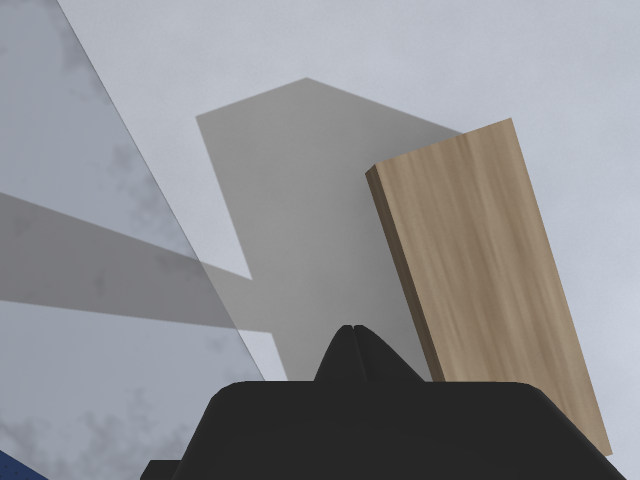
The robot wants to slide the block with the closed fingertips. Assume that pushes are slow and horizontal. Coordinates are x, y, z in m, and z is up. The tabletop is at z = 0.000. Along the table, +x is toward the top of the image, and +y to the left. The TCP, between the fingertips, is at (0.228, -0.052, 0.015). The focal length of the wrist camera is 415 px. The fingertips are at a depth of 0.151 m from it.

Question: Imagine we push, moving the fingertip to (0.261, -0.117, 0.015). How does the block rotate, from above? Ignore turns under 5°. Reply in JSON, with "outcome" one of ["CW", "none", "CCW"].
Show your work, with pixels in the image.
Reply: The push goes from (352, 345) to (535, 255).
In the image, it goes mostly right.
The center of mass is at (477, 300).
The push's line passes above the center of mass.
Pushing right, above the center of mass, turns it clockwise.
Answer: {"outcome": "CW"}
